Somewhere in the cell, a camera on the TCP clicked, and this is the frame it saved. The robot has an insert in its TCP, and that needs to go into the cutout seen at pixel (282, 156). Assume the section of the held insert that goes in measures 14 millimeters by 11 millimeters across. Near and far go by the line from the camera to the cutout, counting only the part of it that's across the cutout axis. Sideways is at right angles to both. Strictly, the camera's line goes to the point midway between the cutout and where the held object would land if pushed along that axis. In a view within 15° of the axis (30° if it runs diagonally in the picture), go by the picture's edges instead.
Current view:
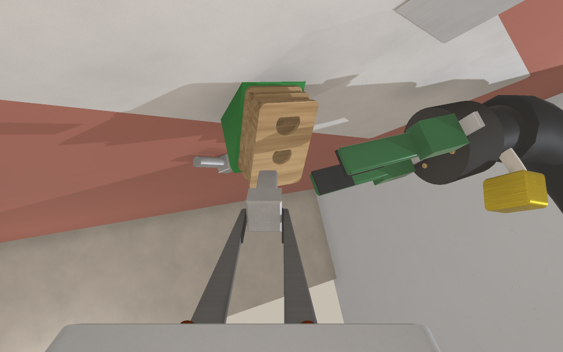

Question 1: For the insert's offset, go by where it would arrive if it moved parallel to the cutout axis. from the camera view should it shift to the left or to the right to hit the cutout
to the right

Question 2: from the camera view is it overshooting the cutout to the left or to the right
to the left

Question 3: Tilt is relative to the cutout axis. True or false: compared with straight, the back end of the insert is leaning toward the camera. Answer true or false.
true

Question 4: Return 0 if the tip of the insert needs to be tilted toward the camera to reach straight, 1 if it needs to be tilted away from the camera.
0

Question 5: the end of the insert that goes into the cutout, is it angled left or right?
right

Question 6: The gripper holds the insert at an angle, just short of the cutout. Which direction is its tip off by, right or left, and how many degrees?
Right, 13 degrees
